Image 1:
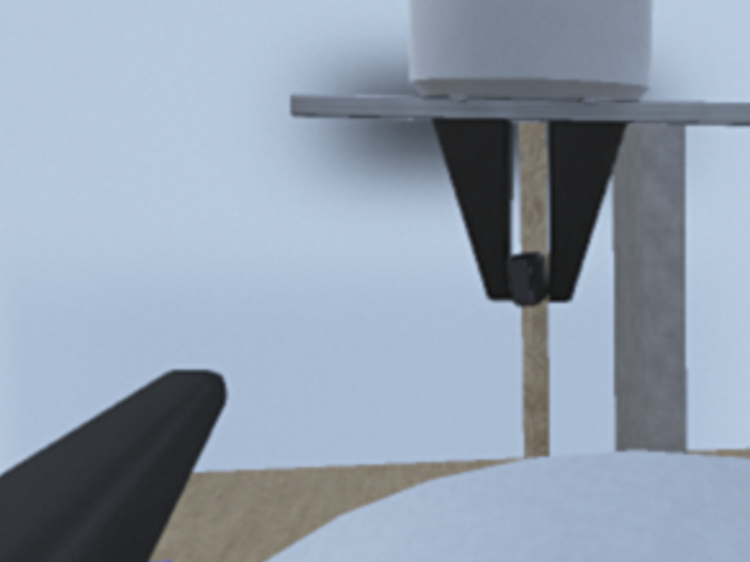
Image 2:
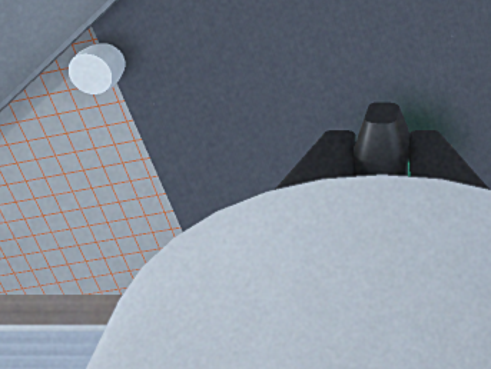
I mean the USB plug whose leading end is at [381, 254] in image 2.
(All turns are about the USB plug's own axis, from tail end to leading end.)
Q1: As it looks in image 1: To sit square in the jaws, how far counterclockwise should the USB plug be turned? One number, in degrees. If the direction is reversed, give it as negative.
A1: -8

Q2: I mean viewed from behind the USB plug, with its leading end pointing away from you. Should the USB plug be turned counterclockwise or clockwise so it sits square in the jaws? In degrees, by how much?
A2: 8° counterclockwise
